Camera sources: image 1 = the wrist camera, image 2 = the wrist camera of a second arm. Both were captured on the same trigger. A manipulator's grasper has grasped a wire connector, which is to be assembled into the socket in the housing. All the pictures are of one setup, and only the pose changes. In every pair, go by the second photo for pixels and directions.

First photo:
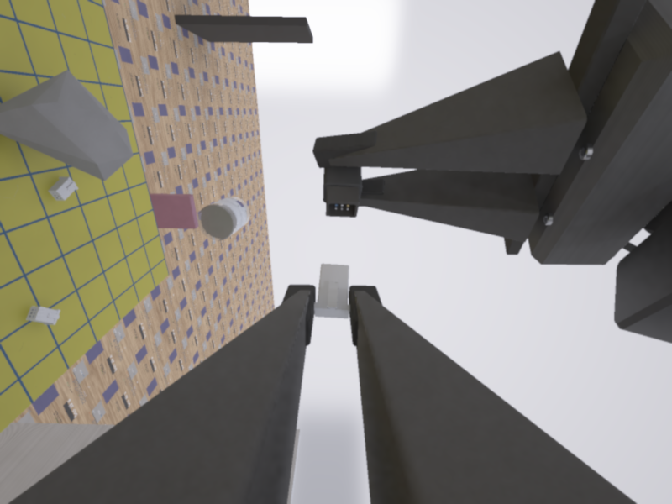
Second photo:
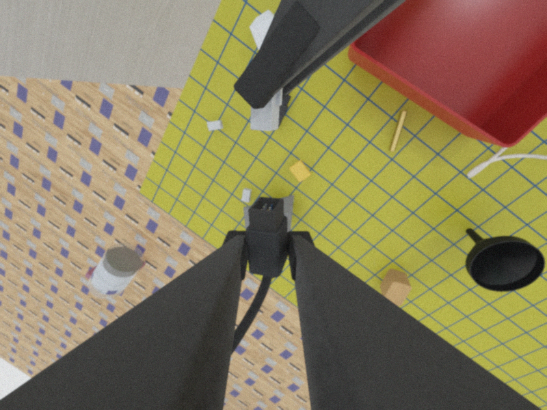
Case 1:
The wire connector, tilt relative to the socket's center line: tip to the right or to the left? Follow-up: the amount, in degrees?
left, 4 deg
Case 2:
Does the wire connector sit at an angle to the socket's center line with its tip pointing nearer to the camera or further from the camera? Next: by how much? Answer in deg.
nearer, 2 deg
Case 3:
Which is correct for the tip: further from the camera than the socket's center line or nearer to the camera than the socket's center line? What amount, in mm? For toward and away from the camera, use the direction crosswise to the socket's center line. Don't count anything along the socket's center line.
further, 2.6 mm
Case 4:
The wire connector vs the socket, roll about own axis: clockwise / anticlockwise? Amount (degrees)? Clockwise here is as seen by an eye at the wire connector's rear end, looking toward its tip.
anticlockwise, 2 deg
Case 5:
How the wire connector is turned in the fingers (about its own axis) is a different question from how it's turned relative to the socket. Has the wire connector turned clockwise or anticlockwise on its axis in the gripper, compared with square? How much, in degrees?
0 deg
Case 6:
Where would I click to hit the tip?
x=264, y=129
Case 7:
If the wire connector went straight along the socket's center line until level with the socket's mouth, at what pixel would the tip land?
x=267, y=200
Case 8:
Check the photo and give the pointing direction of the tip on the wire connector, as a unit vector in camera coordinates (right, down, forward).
[-0.05, 0.93, 0.36]

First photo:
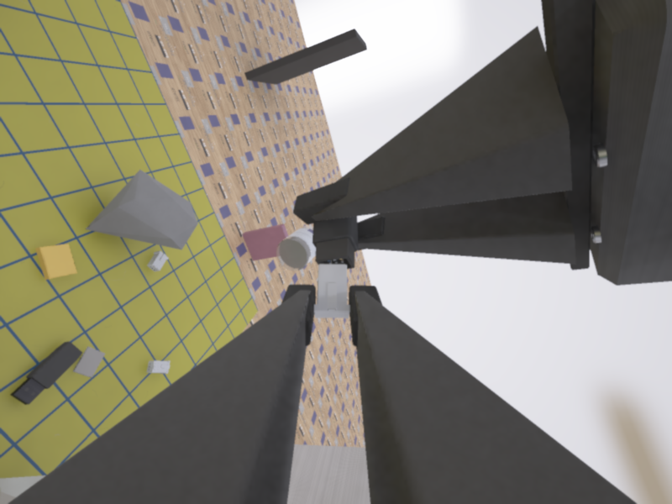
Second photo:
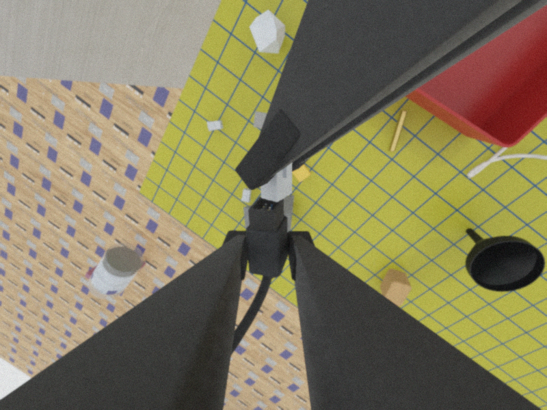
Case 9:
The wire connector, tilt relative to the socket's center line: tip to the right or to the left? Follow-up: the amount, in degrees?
0 deg
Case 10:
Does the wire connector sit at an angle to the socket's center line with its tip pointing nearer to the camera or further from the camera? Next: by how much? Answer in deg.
0 deg
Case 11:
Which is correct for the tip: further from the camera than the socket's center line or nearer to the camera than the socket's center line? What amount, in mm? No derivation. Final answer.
nearer, 1.5 mm
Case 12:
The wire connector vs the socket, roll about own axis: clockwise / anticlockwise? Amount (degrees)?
clockwise, 18 deg
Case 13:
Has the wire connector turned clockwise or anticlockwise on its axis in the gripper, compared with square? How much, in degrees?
0 deg
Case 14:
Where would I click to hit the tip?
x=276, y=195
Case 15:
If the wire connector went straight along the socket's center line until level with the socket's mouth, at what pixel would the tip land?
x=277, y=204
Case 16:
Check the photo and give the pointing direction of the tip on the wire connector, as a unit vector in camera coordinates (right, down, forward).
[0.02, 0.92, 0.40]

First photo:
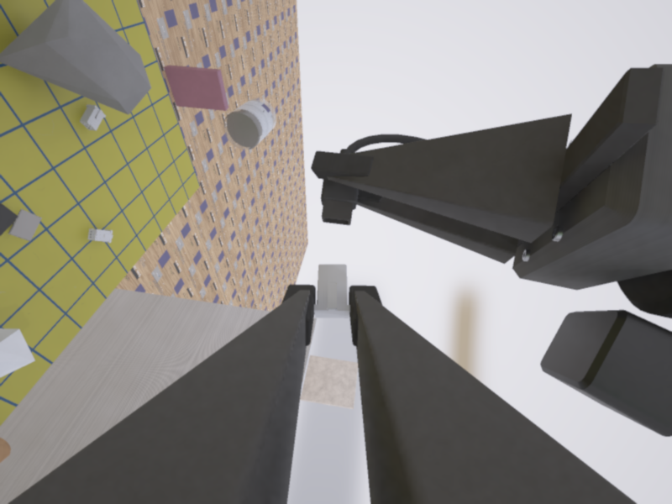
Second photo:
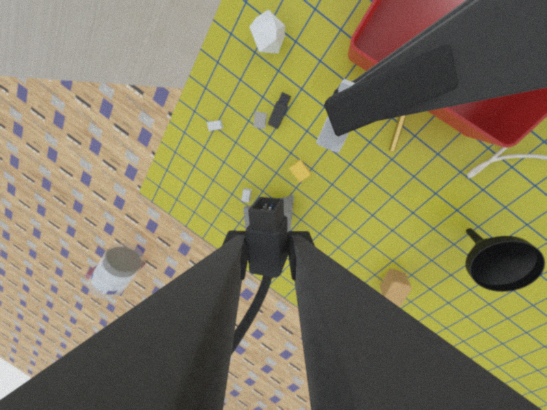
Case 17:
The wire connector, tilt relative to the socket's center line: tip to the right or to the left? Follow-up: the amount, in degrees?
left, 20 deg
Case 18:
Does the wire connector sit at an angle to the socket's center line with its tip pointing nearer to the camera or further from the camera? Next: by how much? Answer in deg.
further, 11 deg
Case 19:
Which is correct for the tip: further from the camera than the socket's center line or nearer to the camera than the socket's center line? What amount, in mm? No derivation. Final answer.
nearer, 6.3 mm
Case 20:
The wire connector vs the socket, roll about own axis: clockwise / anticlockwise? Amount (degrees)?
0 deg
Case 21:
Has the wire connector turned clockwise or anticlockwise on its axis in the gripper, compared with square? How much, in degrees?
0 deg
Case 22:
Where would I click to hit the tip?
x=328, y=143
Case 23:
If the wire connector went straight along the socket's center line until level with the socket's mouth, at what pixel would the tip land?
x=324, y=211
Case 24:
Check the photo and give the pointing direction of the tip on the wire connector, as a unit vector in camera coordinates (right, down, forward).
[-0.30, 0.77, 0.57]
